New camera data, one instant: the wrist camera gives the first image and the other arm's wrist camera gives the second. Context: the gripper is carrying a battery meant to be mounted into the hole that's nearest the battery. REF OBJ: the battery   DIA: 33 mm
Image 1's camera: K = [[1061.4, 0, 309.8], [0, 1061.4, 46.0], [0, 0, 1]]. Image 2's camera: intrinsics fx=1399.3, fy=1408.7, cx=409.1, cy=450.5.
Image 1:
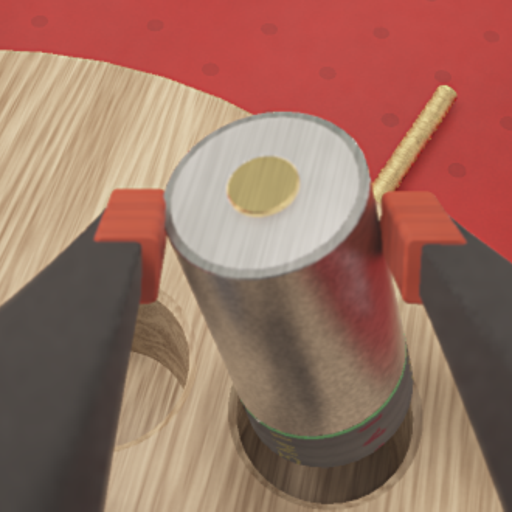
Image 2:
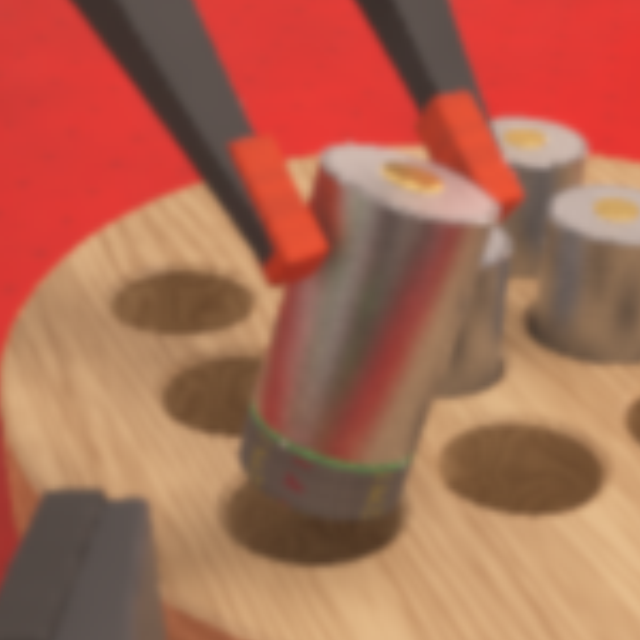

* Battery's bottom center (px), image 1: (328, 385)
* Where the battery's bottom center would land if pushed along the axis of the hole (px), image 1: (325, 404)
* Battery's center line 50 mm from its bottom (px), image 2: (393, 238)
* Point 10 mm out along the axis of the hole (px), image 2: (315, 463)
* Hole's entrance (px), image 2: (315, 505)

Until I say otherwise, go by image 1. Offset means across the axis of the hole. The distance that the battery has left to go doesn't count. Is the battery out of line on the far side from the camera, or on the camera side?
On the far side from the camera, 1.1 mm.

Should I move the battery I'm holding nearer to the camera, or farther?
I should move it nearer.
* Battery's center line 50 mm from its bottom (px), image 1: (278, 230)
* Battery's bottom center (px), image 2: (319, 473)
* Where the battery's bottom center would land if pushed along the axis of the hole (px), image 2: (318, 508)
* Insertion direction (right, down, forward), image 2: [-0.05, 0.83, 0.56]
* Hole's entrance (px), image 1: (325, 409)
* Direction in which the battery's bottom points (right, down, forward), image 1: [0.18, 0.72, 0.67]

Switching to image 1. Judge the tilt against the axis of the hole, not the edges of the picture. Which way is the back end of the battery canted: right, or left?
It's canted left.
